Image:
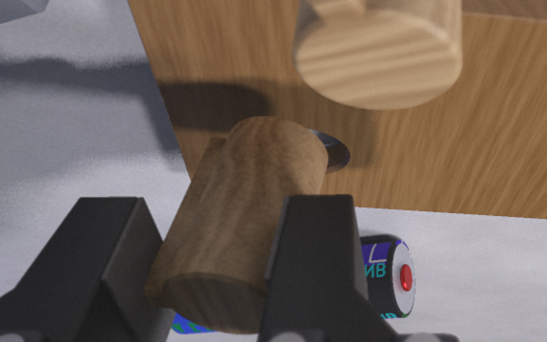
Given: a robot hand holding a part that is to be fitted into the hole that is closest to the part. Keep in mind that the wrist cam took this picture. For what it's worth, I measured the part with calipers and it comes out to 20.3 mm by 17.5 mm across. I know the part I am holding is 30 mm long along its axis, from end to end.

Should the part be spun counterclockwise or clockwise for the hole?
Clockwise

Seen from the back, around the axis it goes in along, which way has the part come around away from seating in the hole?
Counterclockwise

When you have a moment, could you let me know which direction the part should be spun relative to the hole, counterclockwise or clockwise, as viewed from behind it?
Clockwise

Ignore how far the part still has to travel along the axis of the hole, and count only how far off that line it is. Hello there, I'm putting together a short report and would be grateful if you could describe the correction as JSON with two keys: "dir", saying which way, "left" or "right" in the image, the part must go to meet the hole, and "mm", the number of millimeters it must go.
{"dir": "right", "mm": 3}

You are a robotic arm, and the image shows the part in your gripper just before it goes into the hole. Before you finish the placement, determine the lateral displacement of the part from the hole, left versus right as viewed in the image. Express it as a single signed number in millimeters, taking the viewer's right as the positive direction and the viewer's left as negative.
-3 mm

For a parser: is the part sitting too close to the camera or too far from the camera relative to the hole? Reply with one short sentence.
It is too close to the camera.

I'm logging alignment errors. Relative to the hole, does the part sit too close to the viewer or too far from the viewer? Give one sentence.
It sits too close to the viewer.

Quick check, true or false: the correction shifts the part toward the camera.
False

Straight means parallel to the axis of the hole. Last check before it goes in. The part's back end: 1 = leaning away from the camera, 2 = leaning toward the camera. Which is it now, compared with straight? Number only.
2

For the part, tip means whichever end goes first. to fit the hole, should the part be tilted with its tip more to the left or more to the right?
left

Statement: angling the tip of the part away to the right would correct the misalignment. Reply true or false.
false

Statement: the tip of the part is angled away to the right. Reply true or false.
true
